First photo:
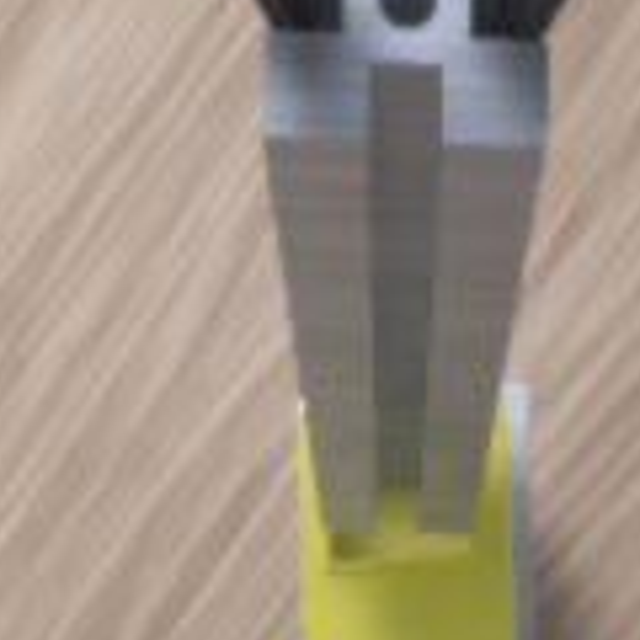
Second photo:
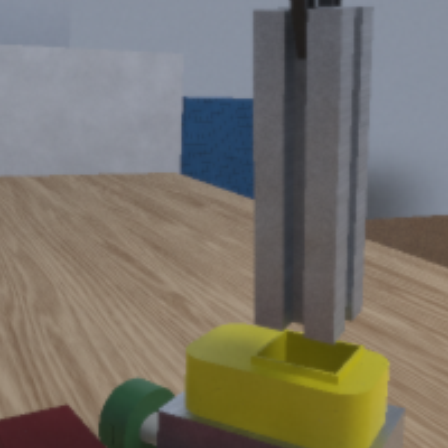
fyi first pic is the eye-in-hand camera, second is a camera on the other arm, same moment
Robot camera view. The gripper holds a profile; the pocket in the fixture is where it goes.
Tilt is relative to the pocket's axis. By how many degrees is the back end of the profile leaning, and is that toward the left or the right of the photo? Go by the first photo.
8°, toward the right.
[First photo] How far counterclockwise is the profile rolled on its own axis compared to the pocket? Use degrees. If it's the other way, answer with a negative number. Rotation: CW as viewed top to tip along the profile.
-2
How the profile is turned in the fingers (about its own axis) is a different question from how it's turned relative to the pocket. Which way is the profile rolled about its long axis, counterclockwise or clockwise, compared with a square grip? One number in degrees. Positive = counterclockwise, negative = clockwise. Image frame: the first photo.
0
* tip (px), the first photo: (398,457)
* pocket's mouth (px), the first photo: (397,486)
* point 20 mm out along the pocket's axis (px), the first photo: (383,446)
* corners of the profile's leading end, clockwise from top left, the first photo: (324,380), (475,385), (473,535), (321,530)
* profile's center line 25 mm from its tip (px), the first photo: (400,396)
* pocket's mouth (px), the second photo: (309,350)
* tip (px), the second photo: (309,317)
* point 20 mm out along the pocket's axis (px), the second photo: (312,299)
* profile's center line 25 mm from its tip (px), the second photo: (310,253)
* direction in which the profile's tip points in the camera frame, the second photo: [0.03, 0.97, 0.26]
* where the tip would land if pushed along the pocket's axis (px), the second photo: (307,352)
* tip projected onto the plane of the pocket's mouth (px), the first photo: (407,485)
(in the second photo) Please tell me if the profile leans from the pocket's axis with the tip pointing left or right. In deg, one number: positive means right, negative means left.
2
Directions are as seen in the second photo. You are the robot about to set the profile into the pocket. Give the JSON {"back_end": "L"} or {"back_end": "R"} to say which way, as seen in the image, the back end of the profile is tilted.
{"back_end": "L"}
